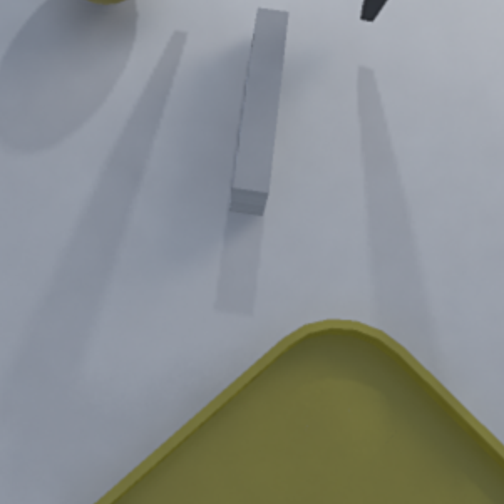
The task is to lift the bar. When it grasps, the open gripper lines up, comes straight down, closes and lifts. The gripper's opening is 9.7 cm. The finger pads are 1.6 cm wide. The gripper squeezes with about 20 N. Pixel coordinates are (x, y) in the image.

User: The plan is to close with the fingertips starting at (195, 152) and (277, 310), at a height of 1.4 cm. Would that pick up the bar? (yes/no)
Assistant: no
